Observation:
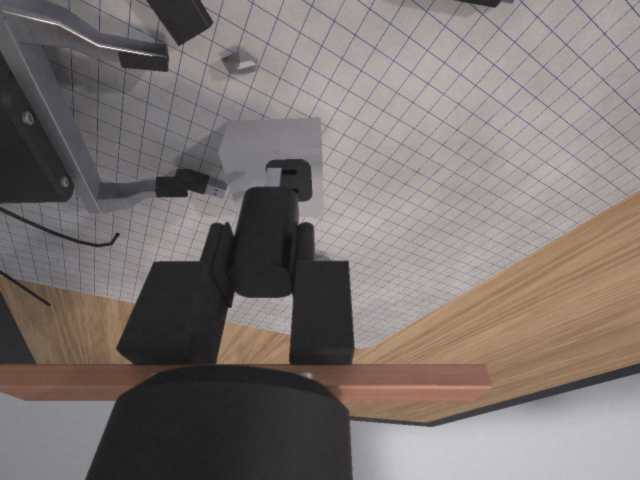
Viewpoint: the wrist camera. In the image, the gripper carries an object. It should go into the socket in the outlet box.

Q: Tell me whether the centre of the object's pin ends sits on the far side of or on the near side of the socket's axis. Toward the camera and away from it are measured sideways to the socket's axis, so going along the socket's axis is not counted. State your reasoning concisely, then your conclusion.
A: Tip at (276, 179), socket at (289, 182)
Gap along the axis ≈ 16.0 mm
Pushed straight in, it lands at (278, 159)
Its miss has a component of 21.1 px to the near side
Scale that way ≈ 1.56 px/mm
Offset = 21.1 / 1.56 = 13.5 mm
So: near side
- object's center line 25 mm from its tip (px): (270, 217)
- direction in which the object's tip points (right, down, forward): [0.00, -0.76, 0.65]
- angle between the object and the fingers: 0°
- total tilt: 2°
